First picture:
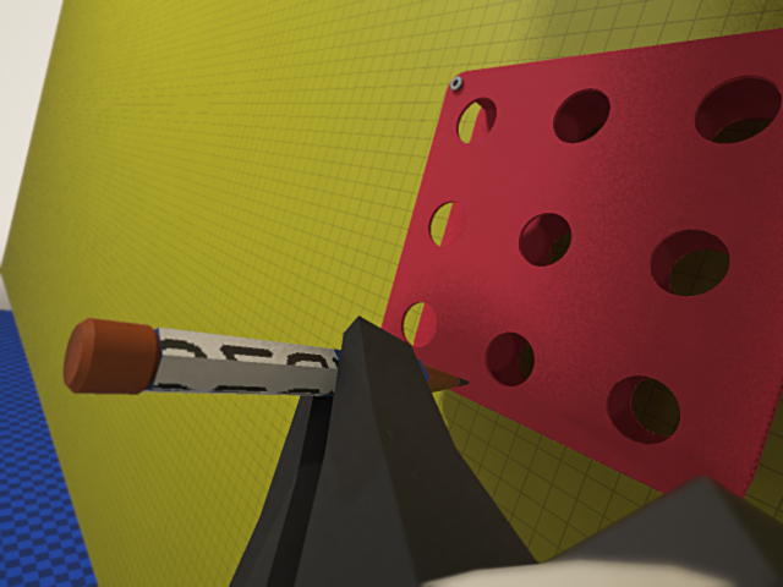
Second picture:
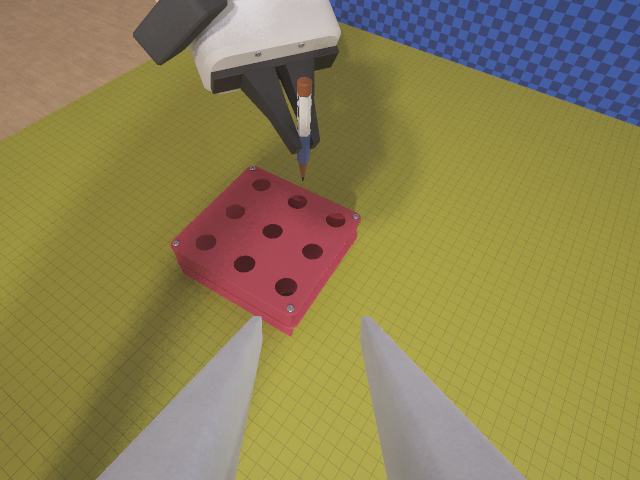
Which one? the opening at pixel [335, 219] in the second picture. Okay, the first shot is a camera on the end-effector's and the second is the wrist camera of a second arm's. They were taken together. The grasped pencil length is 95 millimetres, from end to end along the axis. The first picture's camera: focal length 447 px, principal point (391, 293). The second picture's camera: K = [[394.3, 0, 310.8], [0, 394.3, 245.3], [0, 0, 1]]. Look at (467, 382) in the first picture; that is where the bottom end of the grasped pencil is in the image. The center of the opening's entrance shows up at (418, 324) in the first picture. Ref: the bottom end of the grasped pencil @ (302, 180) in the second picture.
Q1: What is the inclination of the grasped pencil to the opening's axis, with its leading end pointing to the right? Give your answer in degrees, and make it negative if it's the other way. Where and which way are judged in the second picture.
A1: 0

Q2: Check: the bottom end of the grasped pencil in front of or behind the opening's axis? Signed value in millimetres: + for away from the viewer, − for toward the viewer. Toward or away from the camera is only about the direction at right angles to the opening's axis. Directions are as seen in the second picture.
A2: 24.7

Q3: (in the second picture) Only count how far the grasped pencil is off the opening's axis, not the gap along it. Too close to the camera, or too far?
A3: Too far.

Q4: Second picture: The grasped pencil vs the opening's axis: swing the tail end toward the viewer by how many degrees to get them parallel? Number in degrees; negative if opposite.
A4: -2

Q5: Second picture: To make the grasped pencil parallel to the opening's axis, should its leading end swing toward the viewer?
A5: yes

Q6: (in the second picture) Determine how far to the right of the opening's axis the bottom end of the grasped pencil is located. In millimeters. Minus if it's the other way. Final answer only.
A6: -30.6

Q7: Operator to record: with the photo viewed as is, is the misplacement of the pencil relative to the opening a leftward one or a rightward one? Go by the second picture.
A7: Leftward
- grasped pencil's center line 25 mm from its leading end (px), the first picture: (411, 378)
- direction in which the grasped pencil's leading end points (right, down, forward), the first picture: [0.67, 0.18, 0.72]
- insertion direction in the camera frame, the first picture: [0.67, 0.14, 0.73]
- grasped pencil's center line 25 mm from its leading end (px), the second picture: (303, 159)
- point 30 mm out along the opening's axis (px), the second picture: (338, 195)
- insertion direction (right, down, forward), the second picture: [-0.03, 0.59, 0.81]
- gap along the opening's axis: 19.2 mm
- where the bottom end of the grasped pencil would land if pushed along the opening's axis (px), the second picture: (302, 196)
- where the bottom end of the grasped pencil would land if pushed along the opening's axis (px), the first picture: (500, 382)

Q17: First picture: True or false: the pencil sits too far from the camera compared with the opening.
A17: False

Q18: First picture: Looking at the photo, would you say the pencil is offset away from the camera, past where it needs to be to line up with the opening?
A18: No

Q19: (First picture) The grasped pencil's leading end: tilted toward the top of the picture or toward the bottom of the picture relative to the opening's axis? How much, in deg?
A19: 2 degrees down

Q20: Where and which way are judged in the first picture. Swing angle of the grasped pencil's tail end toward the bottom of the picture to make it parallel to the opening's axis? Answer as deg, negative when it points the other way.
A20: 2

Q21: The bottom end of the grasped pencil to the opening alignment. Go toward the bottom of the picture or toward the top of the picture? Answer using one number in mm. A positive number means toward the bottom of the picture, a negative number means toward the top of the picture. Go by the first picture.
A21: -17.3

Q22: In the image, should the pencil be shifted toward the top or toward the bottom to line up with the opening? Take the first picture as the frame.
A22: Toward the top
